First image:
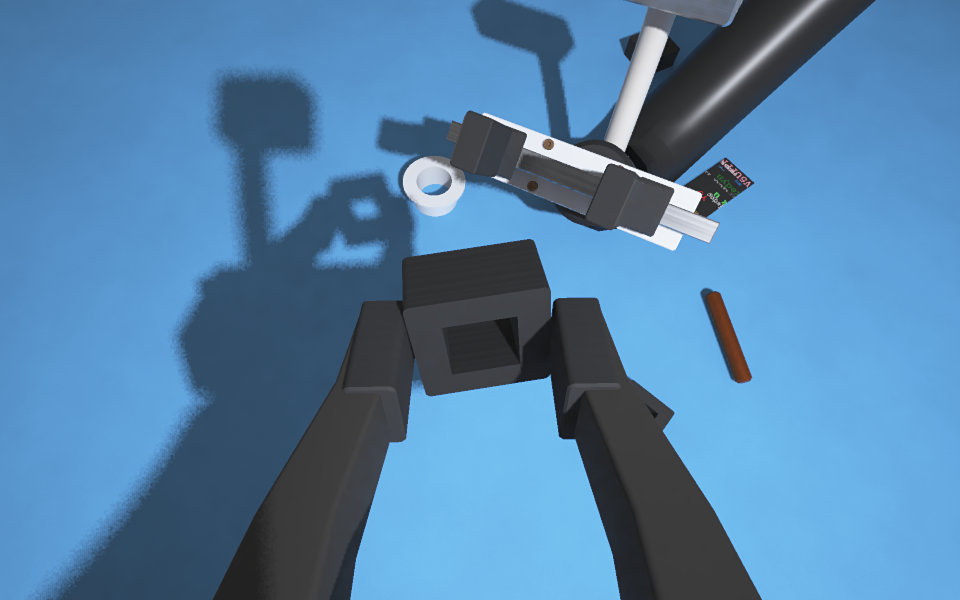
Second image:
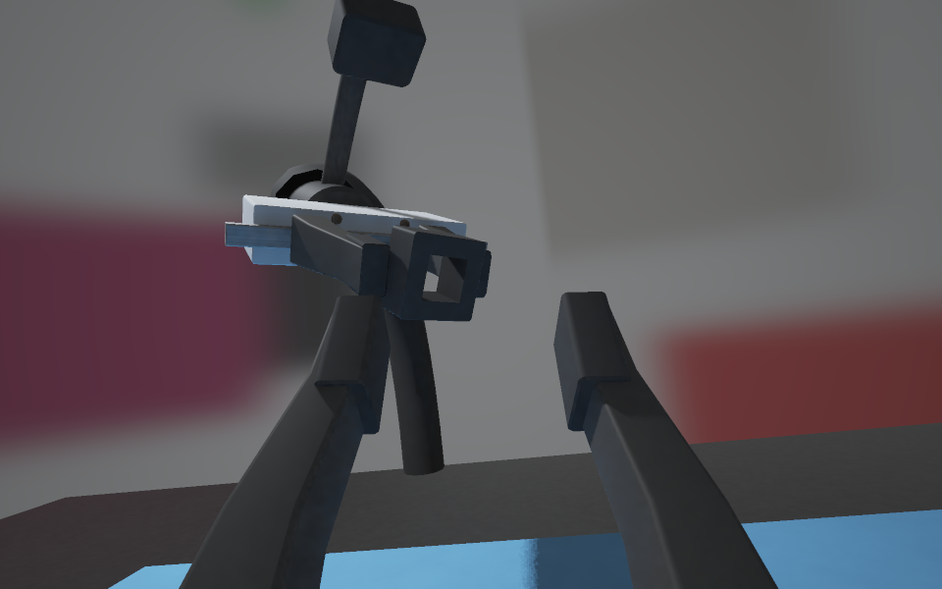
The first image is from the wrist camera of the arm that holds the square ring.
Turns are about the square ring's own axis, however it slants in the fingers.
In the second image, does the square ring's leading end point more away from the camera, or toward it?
Toward
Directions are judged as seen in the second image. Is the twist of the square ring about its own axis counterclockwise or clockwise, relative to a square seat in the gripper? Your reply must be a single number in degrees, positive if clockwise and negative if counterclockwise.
5
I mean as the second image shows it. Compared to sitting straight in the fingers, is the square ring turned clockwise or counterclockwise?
Clockwise
